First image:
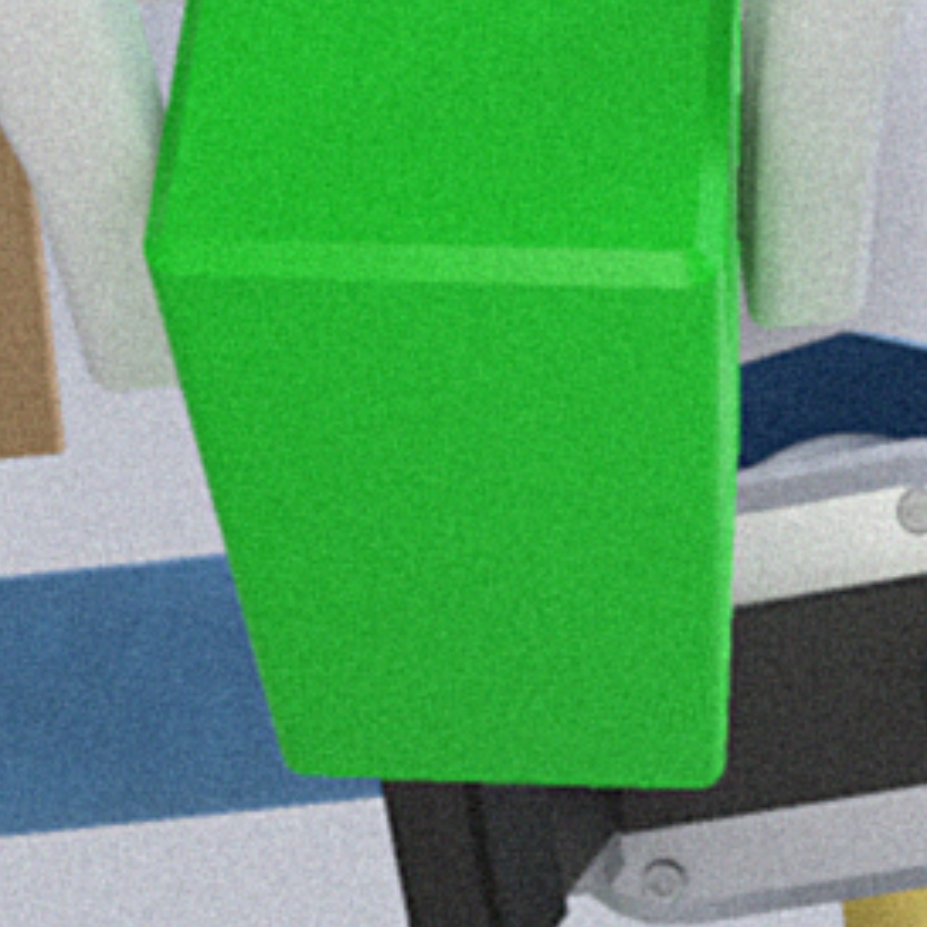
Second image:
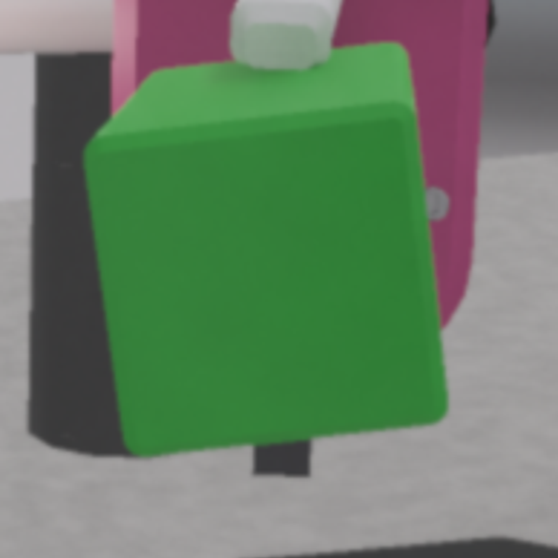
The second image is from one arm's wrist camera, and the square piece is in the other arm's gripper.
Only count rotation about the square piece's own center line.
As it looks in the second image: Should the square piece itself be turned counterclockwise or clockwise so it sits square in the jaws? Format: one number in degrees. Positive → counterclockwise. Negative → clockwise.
-9
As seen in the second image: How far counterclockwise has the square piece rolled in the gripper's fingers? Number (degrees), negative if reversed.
9
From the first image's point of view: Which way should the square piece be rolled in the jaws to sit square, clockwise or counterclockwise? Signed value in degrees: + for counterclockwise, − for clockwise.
9
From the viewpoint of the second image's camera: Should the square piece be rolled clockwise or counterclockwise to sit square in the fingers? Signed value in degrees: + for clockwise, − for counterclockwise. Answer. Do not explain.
9
